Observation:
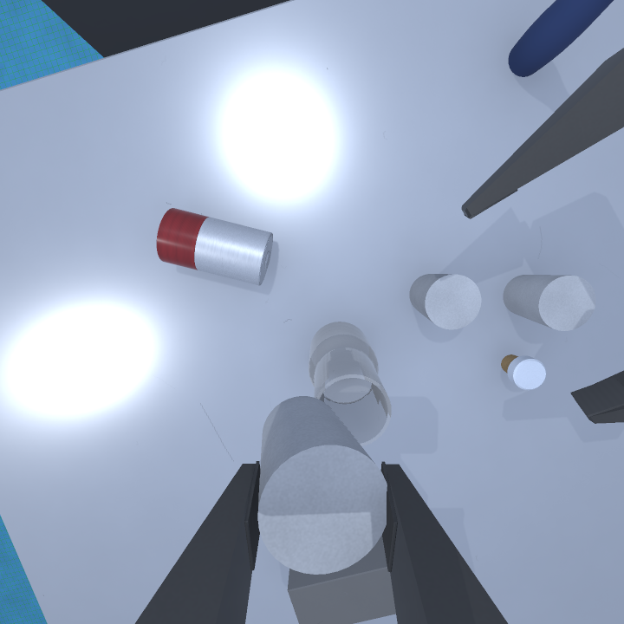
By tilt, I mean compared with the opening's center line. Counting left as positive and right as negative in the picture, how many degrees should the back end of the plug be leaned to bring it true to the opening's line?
10.6°
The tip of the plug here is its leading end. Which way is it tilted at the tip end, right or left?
left
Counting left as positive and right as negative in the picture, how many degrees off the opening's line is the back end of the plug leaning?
-10.6°
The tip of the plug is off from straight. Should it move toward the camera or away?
toward
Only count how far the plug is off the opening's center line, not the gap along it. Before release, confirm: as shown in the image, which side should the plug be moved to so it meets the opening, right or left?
Right
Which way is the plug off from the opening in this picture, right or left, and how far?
Left, 19.6 mm
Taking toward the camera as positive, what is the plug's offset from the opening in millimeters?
5.0 mm
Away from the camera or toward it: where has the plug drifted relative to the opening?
Toward it
